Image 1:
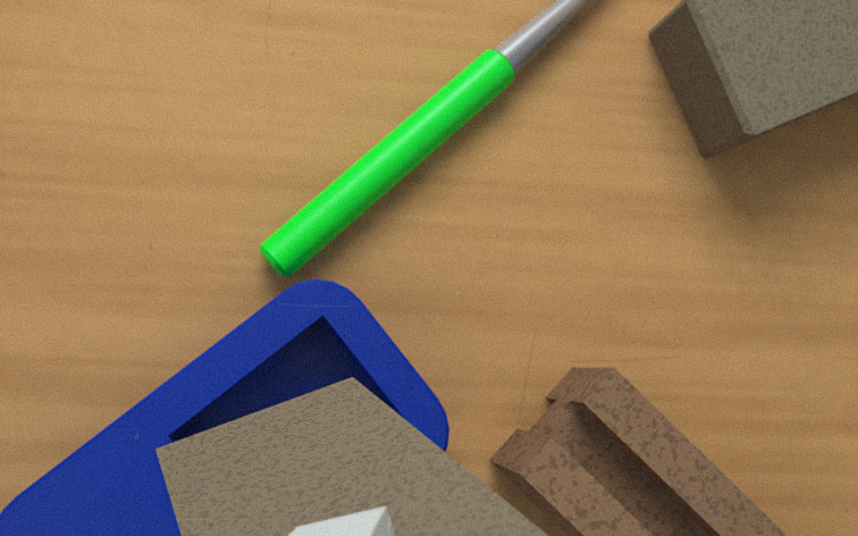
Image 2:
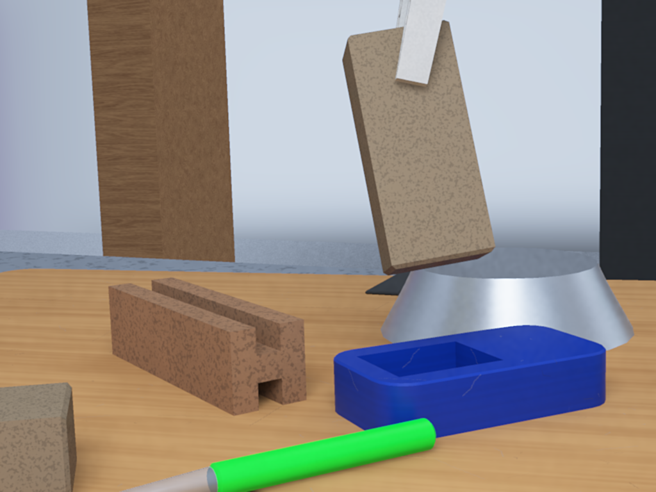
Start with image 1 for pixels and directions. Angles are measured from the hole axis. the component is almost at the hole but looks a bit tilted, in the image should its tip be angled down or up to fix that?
its tip should be angled down.

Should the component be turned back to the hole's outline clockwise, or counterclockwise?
counterclockwise

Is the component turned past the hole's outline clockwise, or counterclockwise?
clockwise

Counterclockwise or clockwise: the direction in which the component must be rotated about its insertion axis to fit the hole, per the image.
counterclockwise

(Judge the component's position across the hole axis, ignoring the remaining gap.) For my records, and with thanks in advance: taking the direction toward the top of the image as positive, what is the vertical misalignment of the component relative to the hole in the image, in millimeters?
-5.0 mm

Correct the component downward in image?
No

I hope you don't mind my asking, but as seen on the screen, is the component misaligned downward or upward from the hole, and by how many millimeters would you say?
Downward, 5.0 mm

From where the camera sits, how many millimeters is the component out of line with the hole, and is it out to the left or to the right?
2.6 mm, to the left

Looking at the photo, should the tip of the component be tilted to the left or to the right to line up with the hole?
To the right.

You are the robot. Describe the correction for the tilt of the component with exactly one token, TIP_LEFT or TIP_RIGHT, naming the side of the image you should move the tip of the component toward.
TIP_RIGHT

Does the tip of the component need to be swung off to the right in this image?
Yes.
